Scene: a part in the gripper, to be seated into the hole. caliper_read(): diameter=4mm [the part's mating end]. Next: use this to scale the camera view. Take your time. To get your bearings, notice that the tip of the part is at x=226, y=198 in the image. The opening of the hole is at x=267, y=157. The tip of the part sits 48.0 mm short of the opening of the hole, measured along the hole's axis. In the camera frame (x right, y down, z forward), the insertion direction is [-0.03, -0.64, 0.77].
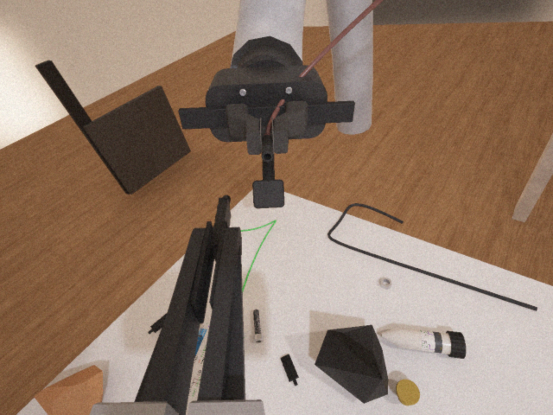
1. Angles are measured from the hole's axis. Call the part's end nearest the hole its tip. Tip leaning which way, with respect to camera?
Toward the camera.
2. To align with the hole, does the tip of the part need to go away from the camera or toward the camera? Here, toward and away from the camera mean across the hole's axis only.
away
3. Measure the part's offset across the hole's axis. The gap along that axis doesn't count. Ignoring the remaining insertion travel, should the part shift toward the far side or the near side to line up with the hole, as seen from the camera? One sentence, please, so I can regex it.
It should shift toward the far side.
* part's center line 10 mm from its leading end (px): x=224, y=212
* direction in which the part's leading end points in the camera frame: [-0.01, -0.70, 0.72]
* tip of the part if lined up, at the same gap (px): x=267, y=206
